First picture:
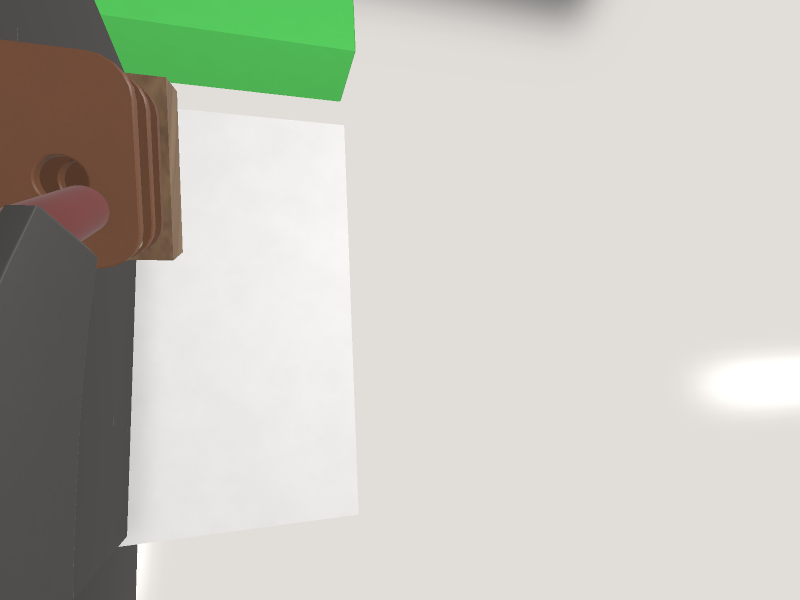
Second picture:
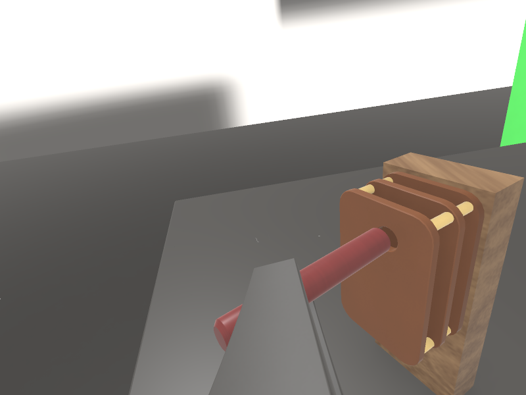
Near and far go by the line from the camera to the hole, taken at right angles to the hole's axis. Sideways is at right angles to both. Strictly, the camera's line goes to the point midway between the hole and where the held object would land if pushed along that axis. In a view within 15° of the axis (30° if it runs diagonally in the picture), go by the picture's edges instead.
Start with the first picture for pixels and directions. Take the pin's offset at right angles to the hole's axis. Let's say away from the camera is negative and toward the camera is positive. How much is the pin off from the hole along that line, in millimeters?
+7.3 mm
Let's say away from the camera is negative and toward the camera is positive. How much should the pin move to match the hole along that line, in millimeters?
-7.3 mm
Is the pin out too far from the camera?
No
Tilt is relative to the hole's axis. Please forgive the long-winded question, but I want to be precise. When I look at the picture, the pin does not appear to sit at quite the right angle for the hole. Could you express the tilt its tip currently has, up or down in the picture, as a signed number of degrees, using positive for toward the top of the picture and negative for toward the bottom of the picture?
+6°
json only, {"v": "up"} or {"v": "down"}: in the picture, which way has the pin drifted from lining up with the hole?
{"v": "down"}
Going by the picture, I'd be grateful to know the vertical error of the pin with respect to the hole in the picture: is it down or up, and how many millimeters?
Down, 6.8 mm
